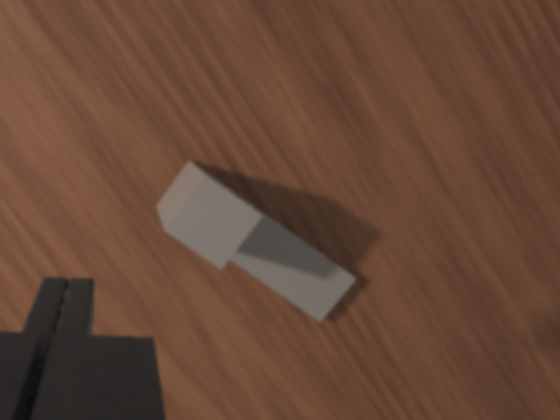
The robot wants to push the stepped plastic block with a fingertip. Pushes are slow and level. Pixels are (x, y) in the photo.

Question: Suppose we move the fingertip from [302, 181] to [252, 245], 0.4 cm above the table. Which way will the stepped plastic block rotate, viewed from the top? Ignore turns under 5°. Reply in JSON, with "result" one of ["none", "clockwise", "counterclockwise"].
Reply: {"result": "clockwise"}
